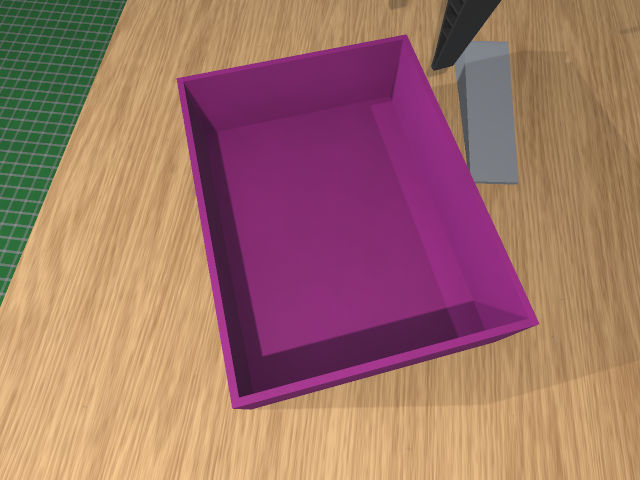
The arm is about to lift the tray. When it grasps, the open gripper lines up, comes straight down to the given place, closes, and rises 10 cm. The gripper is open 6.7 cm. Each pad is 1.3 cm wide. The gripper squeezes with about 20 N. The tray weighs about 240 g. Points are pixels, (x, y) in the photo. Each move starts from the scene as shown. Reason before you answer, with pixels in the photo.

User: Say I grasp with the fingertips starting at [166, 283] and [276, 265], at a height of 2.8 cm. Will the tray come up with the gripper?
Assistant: Way in: clear.
The fingers overlap it by 3.1 cm from their tips.
Width at the pads: 0.4 cm
Once gripped, the pads press on it head-on.
Weight: about 240 g
Center of mass: [333, 215], 8.2 cm horizontally from the middle of where it's gripped
The pads can hold that.
Answer: Yes.

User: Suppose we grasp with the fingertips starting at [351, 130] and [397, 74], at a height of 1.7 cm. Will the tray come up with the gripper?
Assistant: Way in: clear.
The fingers overlap it by 4.3 cm from their tips.
Width at the pads: 1.8 cm
Once gripped, the pads press on it about 20° from head-on.
Weight: about 240 g
Center of mass: [333, 215], 12.6 cm horizontally from the middle of where it's gripped
The pads can hold that.
Answer: Yes.

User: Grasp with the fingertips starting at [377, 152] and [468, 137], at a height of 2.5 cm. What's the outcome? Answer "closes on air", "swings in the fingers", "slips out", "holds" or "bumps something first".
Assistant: Way in: clear.
The fingers overlap it by 3.5 cm from their tips.
Width at the pads: 0.4 cm
Once gripped, the pads press on it head-on.
Weight: about 240 g
Center of mass: [333, 215], 8.6 cm horizontally from the middle of where it's gripped
The pads can hold that.
Answer: holds

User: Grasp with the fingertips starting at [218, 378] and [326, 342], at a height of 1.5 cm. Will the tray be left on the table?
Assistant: Way in: clear.
The fingers overlap it by 4.4 cm from their tips.
Width at the pads: 0.3 cm
Once gripped, the pads press on it head-on.
Weight: about 240 g
Center of mass: [333, 215], 11.3 cm horizontally from the middle of where it's gripped
The pads can hold that.
Answer: No.

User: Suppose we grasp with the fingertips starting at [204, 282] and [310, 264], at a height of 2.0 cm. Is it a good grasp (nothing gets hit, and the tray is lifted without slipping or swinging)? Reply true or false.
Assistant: Way in: clear.
The fingers overlap it by 3.9 cm from their tips.
Width at the pads: 0.4 cm
Once gripped, the pads press on it head-on.
Weight: about 240 g
Center of mass: [333, 215], 8.2 cm horizontally from the middle of where it's gripped
The pads can hold that.
Answer: true
